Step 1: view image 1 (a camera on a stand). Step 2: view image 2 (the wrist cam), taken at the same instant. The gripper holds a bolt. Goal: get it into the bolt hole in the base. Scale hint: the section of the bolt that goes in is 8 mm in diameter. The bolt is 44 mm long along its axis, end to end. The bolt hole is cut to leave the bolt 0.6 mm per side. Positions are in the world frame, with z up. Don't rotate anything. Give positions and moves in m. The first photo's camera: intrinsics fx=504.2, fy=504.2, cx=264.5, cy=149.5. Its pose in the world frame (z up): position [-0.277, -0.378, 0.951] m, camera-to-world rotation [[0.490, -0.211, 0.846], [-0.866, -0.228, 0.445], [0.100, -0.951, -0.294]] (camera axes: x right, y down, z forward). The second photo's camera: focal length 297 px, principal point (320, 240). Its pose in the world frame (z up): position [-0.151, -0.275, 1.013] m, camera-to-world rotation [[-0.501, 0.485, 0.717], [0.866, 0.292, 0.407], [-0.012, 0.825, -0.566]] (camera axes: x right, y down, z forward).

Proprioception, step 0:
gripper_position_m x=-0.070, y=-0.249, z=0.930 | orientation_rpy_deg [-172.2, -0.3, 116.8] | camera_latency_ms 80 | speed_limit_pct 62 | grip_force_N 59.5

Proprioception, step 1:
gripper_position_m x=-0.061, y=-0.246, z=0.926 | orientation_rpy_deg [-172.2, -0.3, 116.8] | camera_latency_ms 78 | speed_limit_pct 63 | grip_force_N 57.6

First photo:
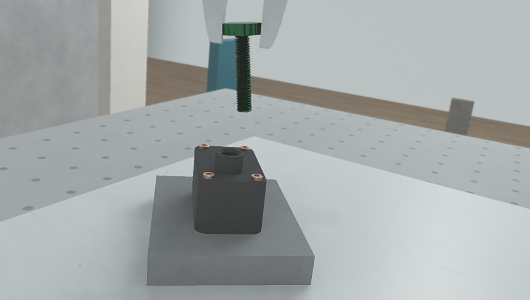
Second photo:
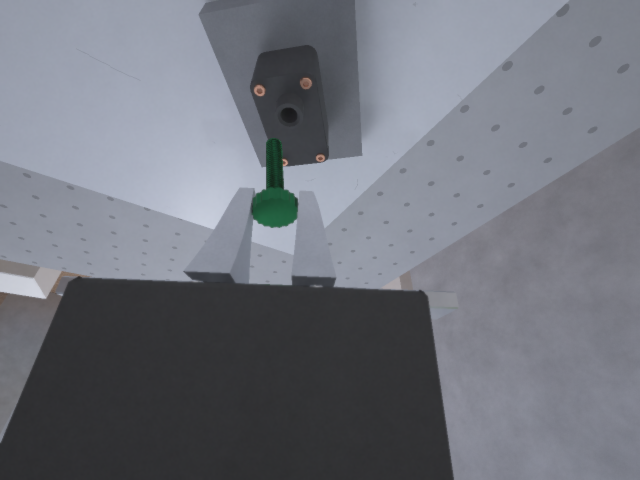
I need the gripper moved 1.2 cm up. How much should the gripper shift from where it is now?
x=0.000, y=0.000, z=0.012
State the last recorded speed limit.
63%
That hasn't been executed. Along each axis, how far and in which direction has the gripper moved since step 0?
x=0.009, y=0.003, z=-0.004
